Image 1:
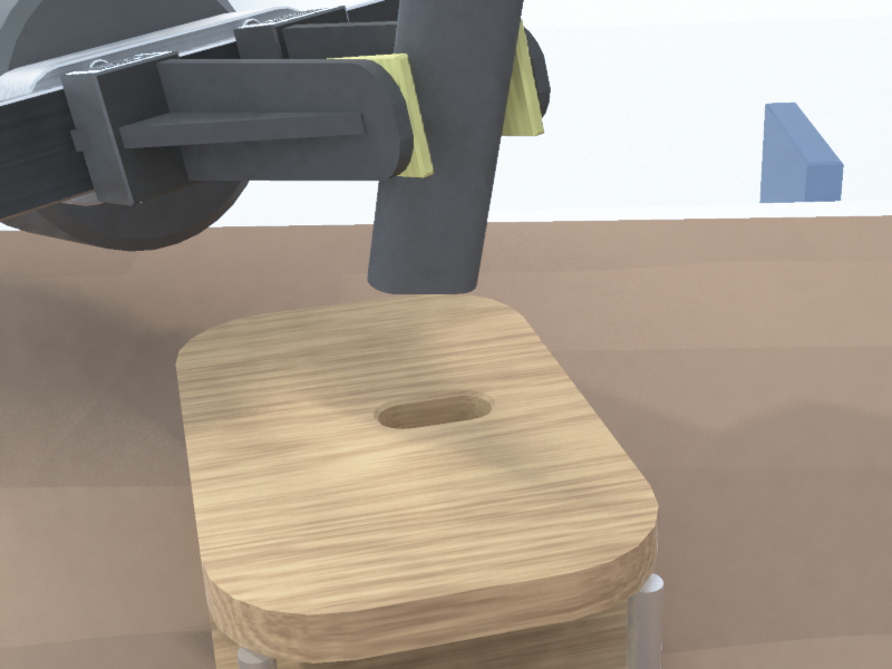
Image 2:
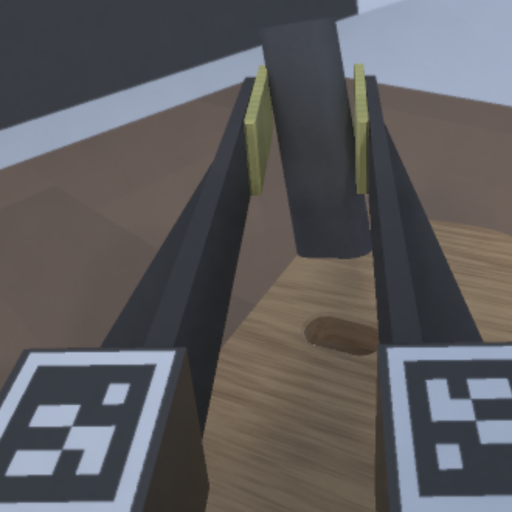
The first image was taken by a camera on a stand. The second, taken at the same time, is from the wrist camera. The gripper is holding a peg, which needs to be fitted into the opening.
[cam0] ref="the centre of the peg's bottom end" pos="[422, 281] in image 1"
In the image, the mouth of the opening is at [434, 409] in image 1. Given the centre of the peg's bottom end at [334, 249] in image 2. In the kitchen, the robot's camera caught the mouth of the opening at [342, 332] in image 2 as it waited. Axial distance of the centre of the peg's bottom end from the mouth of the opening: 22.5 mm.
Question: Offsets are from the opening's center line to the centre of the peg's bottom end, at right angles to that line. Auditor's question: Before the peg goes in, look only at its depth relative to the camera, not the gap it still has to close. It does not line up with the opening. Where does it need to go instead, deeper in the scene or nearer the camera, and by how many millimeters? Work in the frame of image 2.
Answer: Deeper in the scene, 1.3 mm
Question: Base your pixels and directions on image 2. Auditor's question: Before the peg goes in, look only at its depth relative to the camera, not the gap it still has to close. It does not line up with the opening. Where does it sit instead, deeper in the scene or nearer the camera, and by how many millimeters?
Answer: Nearer the camera, 1.3 mm
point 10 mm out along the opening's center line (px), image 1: [431, 354]
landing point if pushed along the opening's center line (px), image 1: [429, 406]
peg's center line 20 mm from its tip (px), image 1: [438, 166]
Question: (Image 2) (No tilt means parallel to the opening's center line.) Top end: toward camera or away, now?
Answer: away
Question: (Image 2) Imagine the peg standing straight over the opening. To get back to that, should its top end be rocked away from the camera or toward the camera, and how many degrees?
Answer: Toward the camera, 11 degrees.
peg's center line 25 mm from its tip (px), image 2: [316, 139]
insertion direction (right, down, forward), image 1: [0.04, 0.91, 0.41]
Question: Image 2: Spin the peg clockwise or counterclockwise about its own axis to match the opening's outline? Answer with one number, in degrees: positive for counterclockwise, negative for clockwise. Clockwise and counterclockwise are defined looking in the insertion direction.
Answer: -2
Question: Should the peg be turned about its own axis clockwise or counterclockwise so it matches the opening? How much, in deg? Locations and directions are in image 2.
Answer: 2° clockwise
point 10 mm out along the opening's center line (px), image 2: [338, 295]
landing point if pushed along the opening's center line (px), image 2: [343, 336]
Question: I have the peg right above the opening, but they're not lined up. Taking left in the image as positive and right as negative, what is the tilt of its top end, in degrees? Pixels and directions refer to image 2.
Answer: 4°
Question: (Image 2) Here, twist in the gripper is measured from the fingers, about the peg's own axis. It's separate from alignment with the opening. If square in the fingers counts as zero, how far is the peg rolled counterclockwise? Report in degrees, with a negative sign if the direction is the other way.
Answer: -24
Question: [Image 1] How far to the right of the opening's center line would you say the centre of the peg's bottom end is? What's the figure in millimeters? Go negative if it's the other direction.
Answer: -0.9
